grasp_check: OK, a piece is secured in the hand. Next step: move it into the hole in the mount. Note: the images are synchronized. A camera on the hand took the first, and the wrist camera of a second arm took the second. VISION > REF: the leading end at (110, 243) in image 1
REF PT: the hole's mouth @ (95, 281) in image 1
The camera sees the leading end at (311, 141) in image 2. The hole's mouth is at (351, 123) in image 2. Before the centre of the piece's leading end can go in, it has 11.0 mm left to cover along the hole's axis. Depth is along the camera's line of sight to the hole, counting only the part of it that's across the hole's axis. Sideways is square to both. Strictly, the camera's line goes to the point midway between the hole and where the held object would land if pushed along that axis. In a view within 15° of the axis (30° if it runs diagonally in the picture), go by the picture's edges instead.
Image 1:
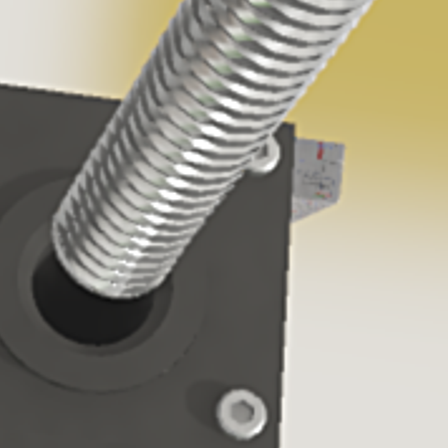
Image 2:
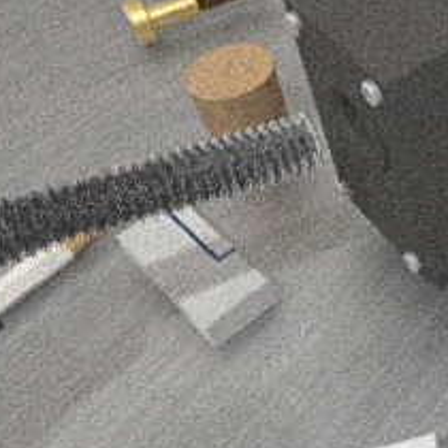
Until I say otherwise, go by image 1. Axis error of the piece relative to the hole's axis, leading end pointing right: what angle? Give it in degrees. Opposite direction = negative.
-7

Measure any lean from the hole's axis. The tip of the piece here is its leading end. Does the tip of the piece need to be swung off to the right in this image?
Yes.

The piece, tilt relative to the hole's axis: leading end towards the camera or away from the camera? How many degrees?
Towards, 10°

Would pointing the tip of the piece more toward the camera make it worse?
Yes

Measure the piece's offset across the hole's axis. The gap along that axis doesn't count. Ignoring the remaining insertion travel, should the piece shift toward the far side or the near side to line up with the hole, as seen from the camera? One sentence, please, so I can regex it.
It should shift toward the near side.

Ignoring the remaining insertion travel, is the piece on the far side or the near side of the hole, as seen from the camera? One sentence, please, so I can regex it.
It is on the far side.
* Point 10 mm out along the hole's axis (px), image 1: (106, 253)
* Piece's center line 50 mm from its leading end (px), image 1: (267, 11)
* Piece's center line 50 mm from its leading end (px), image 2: (92, 205)
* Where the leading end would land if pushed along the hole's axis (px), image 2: (349, 121)
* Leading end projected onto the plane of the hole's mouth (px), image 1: (98, 274)
